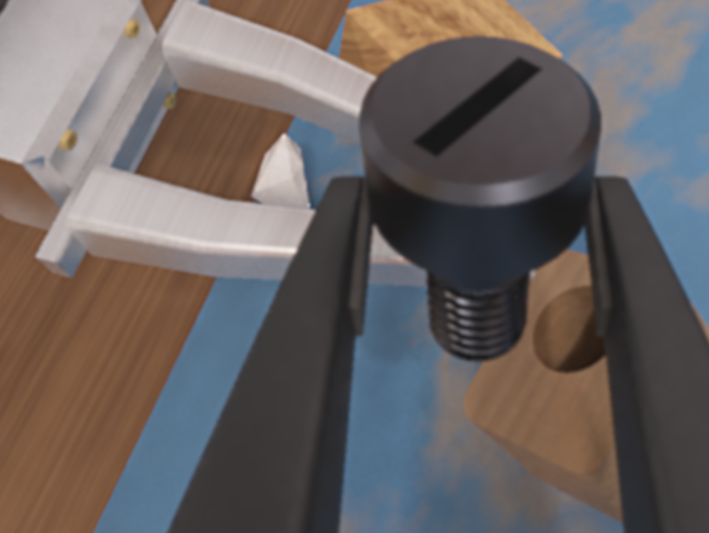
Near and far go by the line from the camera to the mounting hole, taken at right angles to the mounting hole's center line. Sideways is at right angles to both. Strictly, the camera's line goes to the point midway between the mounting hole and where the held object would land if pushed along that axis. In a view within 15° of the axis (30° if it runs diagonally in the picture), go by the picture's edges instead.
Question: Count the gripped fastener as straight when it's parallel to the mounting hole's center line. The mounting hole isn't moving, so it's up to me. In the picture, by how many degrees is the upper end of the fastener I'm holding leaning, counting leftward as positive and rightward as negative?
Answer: -25°
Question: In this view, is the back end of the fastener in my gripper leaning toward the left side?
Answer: No
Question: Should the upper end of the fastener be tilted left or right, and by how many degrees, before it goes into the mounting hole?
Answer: Left, 25 degrees
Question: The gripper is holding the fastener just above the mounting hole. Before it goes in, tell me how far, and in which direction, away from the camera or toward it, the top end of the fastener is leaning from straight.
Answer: 17 degrees, toward the camera
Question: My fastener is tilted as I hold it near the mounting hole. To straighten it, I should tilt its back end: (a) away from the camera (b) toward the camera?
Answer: a
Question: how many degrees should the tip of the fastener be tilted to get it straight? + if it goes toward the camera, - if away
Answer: +17°
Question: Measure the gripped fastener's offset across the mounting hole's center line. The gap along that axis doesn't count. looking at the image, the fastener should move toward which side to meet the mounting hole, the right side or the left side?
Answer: the right side
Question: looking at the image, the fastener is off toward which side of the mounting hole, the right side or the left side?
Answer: the left side
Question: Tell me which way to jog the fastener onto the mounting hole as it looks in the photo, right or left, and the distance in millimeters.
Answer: Right, 13.9 millimeters
